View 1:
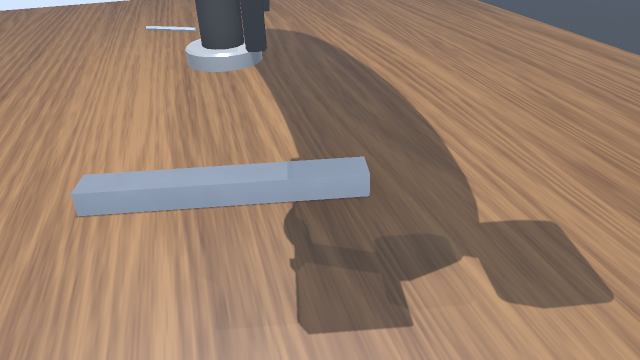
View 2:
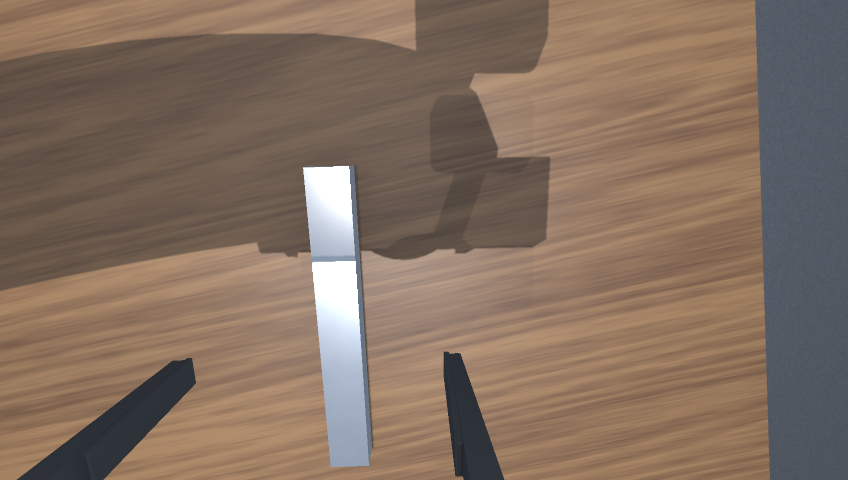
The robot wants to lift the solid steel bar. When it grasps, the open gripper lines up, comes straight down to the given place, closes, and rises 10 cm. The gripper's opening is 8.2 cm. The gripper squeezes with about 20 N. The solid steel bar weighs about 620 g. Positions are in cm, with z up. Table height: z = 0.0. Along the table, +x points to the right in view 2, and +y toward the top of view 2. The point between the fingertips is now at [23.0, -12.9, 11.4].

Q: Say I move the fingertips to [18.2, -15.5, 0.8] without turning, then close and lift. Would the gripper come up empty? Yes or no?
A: Yes

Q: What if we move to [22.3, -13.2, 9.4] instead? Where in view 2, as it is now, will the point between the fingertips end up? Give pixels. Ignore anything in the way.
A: [315, 347]

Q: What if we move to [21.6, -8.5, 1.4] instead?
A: [333, 199]

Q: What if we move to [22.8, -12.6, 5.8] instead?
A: [343, 297]

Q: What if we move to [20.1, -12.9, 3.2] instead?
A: [303, 285]

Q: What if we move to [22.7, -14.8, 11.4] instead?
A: [314, 417]

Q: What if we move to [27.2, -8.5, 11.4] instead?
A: [446, 236]

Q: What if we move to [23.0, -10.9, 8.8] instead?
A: [333, 286]

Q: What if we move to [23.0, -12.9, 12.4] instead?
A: [311, 385]
